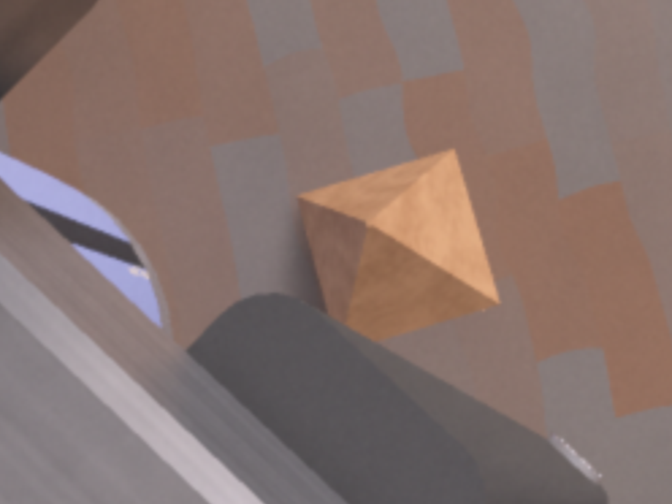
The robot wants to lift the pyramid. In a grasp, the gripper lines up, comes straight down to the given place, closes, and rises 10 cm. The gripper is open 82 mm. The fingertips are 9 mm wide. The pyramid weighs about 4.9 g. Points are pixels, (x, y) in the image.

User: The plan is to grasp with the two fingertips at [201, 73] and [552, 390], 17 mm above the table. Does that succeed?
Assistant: No.
